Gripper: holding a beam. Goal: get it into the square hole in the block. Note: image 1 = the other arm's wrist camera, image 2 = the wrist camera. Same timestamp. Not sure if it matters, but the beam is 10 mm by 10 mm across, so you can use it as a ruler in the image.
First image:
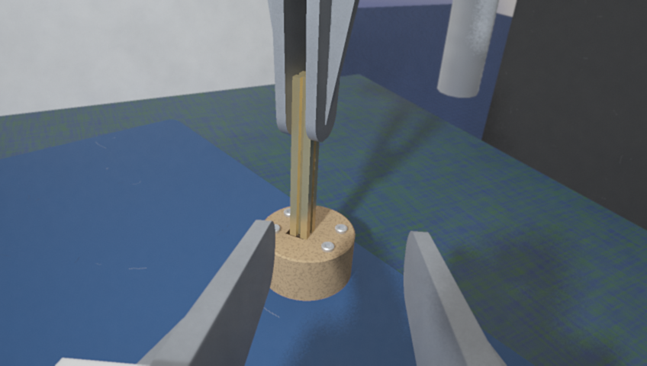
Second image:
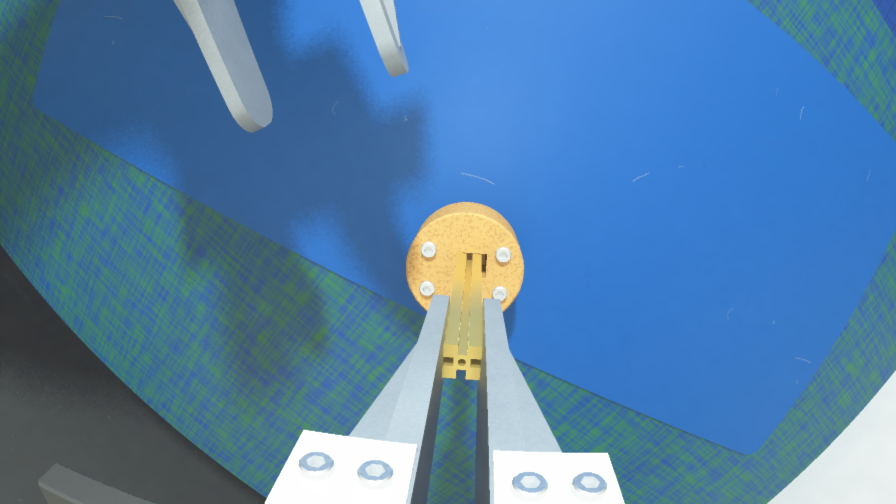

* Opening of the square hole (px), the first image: x=299, y=231
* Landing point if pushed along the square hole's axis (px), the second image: x=468, y=264
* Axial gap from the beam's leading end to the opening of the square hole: 0.1 mm
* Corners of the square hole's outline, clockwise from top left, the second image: x=461, y=252, x=487, y=254, x=485, y=278, x=460, y=276
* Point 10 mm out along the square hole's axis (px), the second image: x=473, y=272
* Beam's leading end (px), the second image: x=468, y=264
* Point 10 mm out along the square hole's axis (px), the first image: x=299, y=215
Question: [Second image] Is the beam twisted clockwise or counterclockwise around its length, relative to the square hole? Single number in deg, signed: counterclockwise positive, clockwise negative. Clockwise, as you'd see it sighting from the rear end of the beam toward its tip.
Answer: 0
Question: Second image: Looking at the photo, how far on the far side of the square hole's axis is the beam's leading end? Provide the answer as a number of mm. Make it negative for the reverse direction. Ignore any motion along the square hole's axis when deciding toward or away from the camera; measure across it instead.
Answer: -0.2
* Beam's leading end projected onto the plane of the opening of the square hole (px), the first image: x=302, y=232
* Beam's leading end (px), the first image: x=302, y=232
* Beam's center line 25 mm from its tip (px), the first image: x=303, y=192
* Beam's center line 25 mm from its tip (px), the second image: x=467, y=284
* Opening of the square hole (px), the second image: x=473, y=265
